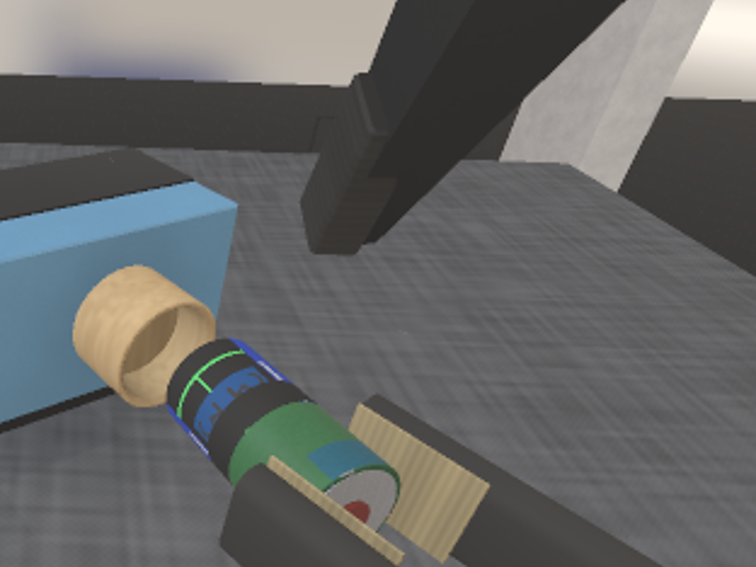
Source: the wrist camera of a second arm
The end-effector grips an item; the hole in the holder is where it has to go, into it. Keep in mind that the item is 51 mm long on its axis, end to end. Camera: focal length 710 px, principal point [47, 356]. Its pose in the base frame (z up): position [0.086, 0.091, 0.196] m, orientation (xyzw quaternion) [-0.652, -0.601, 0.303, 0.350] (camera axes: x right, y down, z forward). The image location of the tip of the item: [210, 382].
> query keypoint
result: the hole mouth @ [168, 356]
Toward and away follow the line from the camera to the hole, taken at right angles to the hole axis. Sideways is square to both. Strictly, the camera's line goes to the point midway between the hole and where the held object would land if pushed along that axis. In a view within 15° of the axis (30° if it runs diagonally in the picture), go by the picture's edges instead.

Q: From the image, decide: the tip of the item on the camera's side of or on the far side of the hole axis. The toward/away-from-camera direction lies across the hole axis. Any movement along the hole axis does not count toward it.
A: far side

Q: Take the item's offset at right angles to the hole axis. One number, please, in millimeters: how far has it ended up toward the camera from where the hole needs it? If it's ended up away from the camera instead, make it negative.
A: -2.0 mm

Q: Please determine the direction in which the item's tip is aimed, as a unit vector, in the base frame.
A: [-0.96, -0.26, -0.05]

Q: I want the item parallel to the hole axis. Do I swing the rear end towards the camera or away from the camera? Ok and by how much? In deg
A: 8° away

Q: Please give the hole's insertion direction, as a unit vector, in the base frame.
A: [-0.91, -0.41, 0.00]
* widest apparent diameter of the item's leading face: 104 px
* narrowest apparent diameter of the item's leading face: 70 px
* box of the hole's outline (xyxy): [125, 309, 210, 401]
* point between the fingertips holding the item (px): [302, 468]
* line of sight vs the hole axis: 52°
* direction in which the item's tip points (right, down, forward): [-0.36, -0.50, 0.79]
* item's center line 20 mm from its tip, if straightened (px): [267, 428]
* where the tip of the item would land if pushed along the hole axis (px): [176, 354]
